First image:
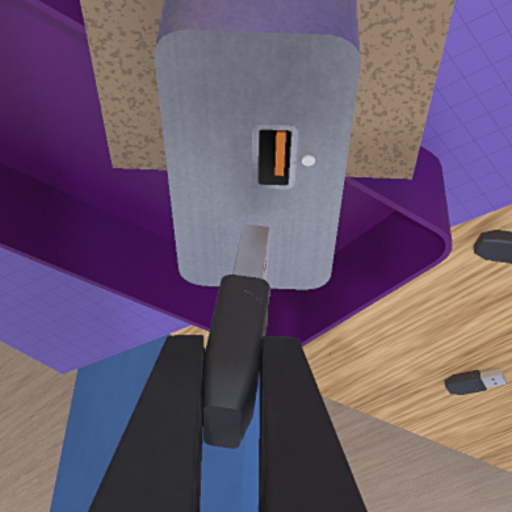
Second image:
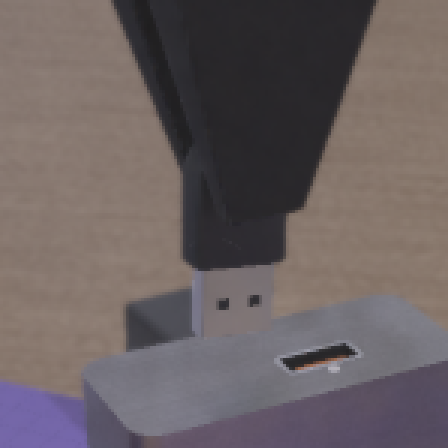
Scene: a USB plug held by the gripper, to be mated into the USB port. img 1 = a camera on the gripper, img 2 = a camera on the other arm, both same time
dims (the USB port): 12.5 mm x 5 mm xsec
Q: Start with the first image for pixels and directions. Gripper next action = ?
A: Tilt the USB plug's back end 6 deg right and 5 deg to the far side, pivoting on its tip. Move the USB plug 2 mm right and 14 mm to the near side. Then guide it straight in.
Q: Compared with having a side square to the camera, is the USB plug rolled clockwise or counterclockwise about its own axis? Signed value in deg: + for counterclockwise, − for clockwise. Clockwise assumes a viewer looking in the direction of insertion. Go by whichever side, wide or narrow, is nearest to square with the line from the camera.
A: +5
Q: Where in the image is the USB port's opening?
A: (274,158)
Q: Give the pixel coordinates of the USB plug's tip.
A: (255,249)
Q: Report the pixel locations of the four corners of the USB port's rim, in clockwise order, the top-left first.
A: (258,128), (292,130), (288,185), (257,184)
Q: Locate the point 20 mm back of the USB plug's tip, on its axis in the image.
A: (236,349)
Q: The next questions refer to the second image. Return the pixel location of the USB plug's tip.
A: (232,331)
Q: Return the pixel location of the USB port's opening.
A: (318,357)
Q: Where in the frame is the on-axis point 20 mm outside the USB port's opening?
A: (317,248)
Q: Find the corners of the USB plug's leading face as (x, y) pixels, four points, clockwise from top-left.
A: (192,331), (261,322), (272,331), (202,340)
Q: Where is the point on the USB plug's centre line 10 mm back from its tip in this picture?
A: (233,272)
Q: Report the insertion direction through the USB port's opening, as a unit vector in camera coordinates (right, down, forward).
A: [-0.06, 0.90, 0.44]
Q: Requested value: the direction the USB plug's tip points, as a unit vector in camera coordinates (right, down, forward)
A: [-0.08, 0.95, 0.31]
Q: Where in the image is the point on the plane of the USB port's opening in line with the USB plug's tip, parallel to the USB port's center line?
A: (234,370)
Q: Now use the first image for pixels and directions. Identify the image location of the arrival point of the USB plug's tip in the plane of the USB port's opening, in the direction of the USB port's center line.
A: (257,215)
